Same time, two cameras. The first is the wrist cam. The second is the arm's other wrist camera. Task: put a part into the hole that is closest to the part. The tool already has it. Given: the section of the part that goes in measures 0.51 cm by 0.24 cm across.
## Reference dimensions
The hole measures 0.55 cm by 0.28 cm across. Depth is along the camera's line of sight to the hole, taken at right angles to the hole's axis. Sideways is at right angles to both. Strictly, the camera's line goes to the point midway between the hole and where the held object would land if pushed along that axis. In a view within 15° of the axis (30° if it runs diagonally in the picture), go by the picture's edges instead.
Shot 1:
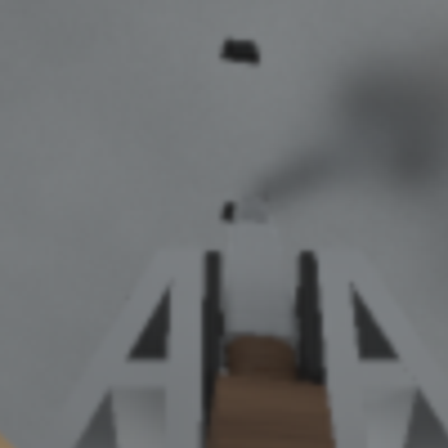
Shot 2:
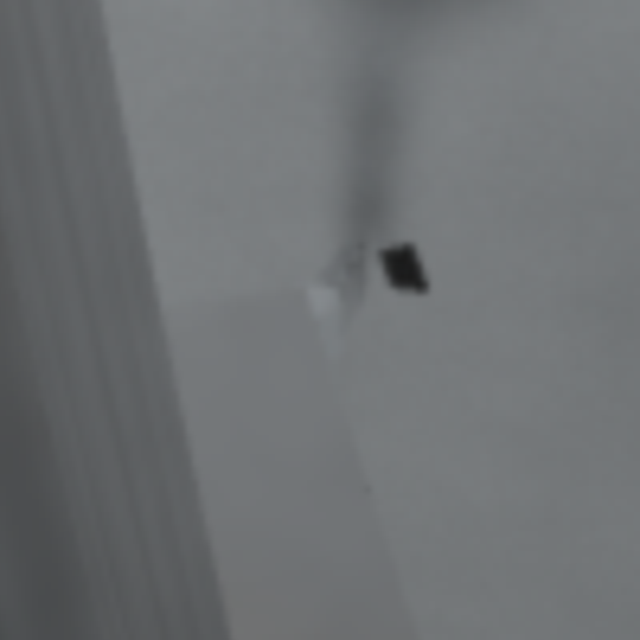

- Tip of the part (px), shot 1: (252, 199)
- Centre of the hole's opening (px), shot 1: (239, 214)
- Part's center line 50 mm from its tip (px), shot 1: (262, 398)
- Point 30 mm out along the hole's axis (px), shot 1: (151, 310)
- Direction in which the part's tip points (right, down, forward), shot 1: [0.00, -0.43, 0.90]
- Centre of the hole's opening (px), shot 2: (403, 269)
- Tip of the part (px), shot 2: (360, 257)
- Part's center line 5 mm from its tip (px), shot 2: (343, 284)
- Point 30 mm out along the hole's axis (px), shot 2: (322, 578)
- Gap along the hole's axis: 0.5 mm
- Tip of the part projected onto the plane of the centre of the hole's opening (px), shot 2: (361, 253)
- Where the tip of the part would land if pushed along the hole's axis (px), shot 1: (253, 197)

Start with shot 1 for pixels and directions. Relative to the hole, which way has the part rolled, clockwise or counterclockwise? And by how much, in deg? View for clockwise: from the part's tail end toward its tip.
Can't tell exactly from this view: probably between 21° clockwise and 9° counterclockwise. I'd look again from closer, or from another side.

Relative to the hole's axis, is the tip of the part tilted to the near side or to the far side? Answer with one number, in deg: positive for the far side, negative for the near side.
+14

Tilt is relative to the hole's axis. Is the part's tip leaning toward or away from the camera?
It's leaning away from the camera.

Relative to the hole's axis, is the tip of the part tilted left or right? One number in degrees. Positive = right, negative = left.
-17

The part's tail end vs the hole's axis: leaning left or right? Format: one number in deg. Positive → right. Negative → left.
+17

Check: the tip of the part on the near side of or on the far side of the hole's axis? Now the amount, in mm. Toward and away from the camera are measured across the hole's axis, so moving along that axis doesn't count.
Near side, 3.6 mm

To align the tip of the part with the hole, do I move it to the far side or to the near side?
Far side
